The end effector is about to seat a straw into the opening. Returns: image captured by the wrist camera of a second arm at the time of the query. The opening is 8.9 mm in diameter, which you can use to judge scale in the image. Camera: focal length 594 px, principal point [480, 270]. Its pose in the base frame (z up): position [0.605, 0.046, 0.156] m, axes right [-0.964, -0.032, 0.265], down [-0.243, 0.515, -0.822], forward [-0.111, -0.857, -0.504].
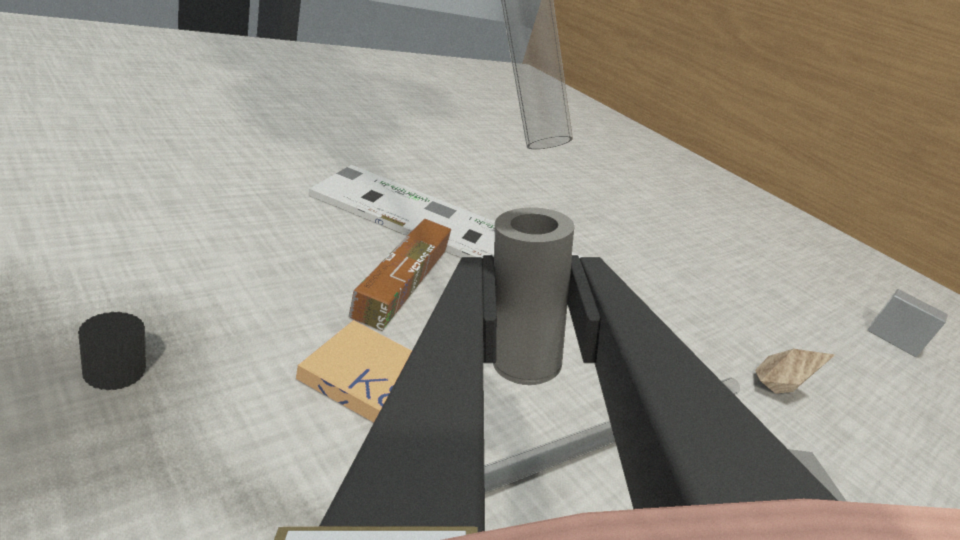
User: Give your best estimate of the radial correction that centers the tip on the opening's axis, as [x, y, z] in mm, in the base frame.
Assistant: [1.9, 0.8, -0.5]

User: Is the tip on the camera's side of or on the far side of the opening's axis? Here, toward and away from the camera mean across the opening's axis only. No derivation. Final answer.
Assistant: far side

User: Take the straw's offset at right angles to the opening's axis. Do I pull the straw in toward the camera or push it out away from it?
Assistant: Pull it in toward the camera, 0.9 mm.

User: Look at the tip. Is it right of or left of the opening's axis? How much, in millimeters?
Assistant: right, 1.9 mm

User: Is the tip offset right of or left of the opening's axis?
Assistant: right

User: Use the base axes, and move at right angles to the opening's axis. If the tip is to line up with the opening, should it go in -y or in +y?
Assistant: +y

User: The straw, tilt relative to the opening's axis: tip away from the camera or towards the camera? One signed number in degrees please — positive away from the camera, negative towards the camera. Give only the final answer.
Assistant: -5.2

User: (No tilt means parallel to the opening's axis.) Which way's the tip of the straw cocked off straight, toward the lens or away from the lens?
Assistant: Toward

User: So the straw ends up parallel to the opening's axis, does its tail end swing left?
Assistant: no

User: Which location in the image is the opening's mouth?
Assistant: [534, 223]

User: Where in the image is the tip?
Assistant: [549, 142]

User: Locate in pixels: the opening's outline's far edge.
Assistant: [535, 213]

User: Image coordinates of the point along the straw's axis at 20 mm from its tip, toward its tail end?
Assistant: [530, 20]

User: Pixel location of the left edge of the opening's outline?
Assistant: [510, 222]

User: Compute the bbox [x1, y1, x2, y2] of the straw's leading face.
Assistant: [526, 136, 573, 149]

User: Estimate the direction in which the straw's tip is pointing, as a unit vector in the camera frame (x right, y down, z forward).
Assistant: [0.20, 0.90, 0.39]

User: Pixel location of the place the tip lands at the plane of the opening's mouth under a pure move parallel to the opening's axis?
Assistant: [544, 222]

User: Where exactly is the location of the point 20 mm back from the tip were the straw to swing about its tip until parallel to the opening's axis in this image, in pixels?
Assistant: [557, 18]

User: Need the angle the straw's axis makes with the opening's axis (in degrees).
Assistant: 13.3°
